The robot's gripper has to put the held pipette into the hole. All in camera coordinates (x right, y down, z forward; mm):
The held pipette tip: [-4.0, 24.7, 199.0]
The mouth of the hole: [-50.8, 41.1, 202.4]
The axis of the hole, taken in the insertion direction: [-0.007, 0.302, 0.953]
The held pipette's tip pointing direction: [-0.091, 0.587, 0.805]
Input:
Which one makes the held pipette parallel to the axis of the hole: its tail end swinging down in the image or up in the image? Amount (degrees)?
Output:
18° down

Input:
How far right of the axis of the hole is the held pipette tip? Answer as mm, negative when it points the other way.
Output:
47

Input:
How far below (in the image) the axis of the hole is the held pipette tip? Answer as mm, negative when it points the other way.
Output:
-15

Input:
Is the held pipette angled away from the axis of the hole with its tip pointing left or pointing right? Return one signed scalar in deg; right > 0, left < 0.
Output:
-5
